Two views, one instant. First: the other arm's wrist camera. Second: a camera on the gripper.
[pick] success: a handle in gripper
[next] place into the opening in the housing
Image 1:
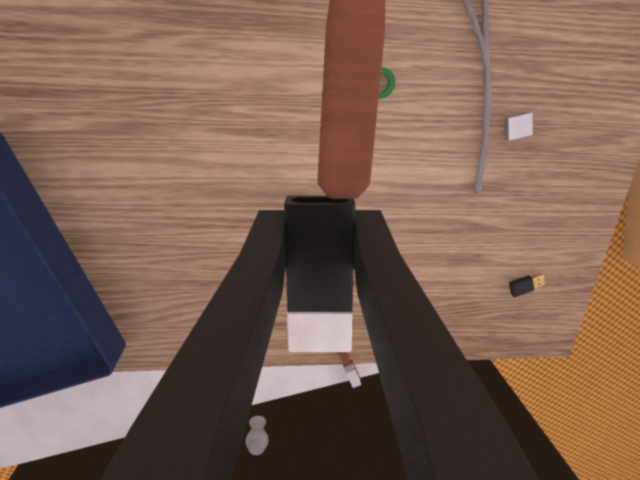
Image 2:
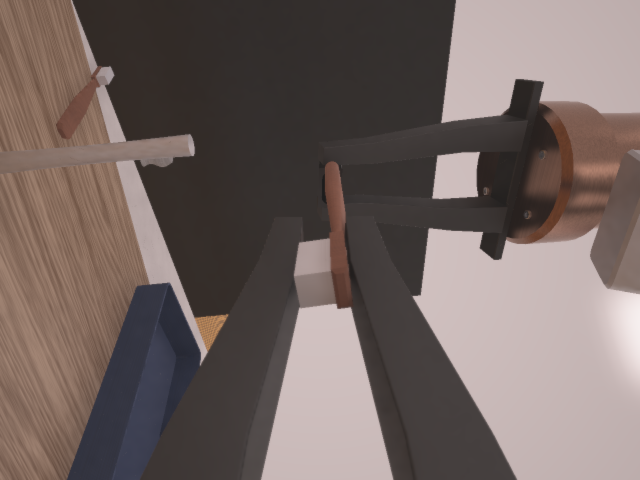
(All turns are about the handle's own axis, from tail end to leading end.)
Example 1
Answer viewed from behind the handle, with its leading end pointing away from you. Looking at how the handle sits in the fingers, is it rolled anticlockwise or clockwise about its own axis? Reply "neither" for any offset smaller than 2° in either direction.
anticlockwise
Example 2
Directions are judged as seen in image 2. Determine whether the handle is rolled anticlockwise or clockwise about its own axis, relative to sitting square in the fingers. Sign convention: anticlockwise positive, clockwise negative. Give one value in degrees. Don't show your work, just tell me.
8
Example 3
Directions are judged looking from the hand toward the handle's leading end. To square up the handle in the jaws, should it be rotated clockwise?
yes
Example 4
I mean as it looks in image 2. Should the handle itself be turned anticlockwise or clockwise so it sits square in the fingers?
clockwise
